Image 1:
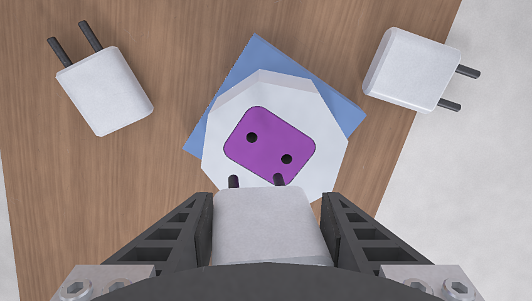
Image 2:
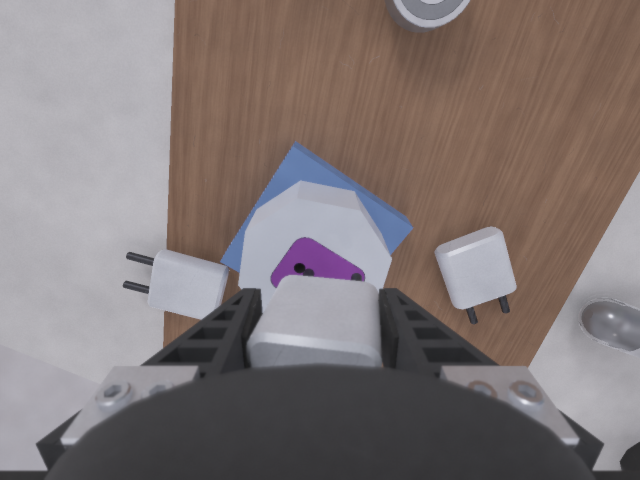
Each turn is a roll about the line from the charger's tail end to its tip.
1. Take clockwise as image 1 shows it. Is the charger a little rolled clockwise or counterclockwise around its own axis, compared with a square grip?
clockwise
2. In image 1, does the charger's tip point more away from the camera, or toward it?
away
